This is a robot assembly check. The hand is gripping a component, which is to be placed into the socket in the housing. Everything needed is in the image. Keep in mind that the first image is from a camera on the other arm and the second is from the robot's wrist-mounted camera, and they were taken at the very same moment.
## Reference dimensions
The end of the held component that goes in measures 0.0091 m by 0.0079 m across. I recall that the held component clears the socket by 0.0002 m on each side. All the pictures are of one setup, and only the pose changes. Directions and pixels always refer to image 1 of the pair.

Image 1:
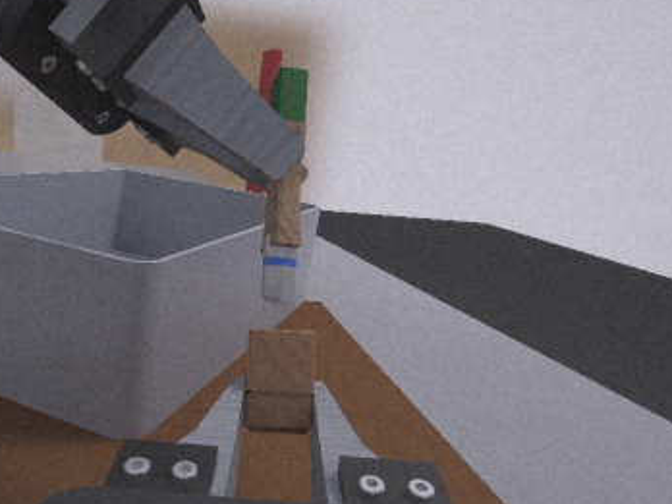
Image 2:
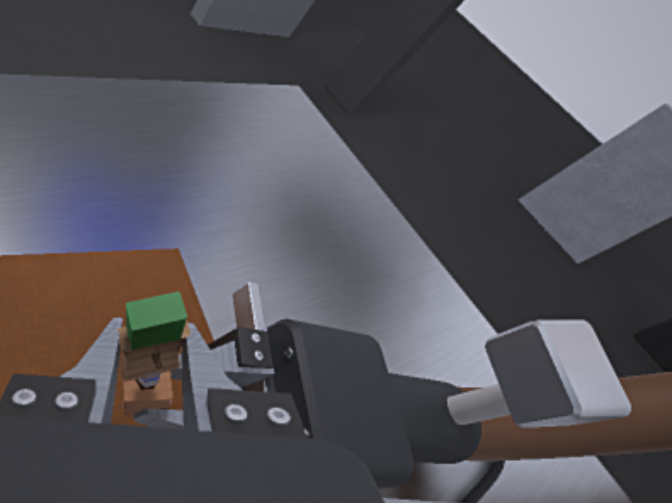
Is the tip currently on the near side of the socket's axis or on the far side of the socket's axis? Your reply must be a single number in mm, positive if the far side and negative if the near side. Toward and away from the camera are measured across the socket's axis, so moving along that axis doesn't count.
-0.3

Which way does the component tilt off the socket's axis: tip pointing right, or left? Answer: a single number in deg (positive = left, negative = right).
0

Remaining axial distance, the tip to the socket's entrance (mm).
7.3 mm

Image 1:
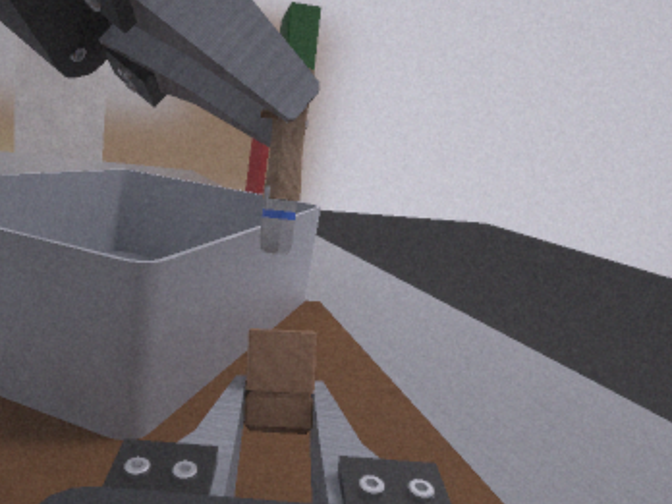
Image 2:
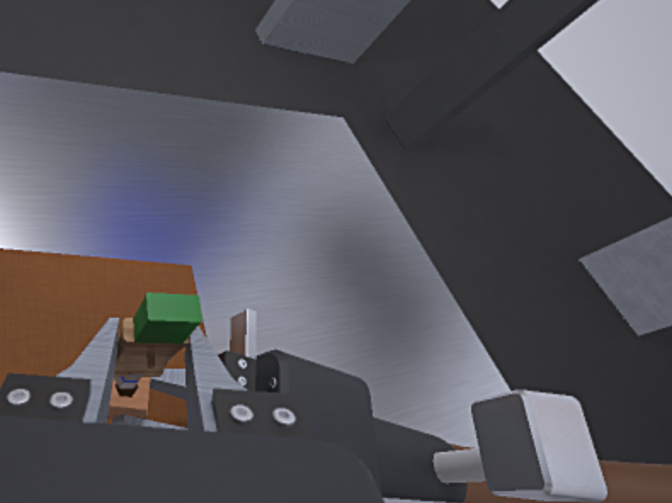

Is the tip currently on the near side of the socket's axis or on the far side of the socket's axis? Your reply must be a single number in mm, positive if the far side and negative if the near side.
+0.1

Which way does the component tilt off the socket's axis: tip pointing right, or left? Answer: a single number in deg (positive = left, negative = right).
+3

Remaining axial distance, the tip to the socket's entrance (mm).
20.1 mm

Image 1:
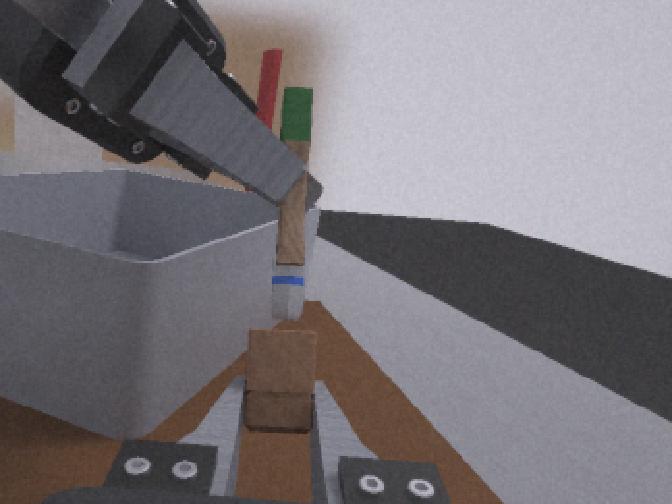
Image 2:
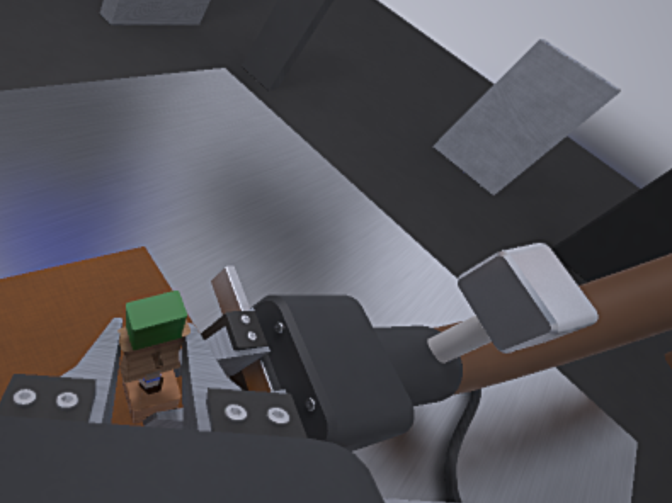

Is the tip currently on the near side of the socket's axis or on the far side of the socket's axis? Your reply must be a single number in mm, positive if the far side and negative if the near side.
+0.8

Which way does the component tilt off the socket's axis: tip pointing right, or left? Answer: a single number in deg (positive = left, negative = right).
0

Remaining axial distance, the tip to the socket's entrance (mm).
2.7 mm

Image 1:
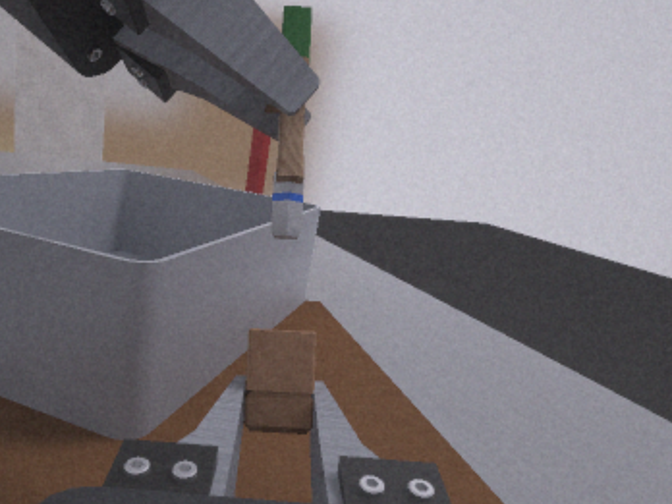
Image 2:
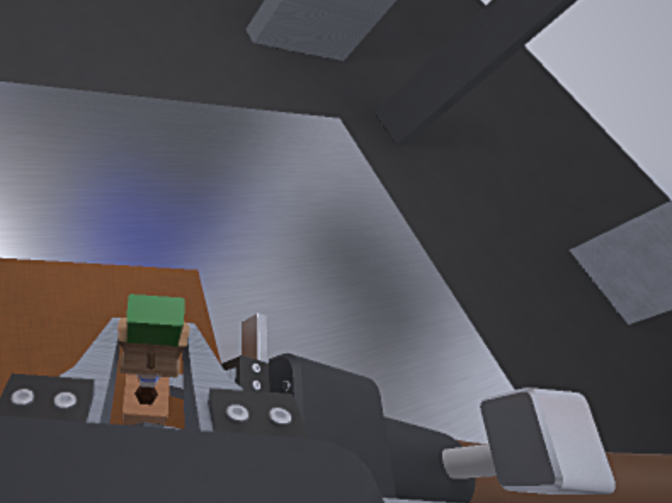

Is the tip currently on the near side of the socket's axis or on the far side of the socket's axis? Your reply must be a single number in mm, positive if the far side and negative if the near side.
0.0

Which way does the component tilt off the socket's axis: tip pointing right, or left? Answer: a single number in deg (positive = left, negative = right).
0

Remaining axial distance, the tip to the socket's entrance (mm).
24.3 mm
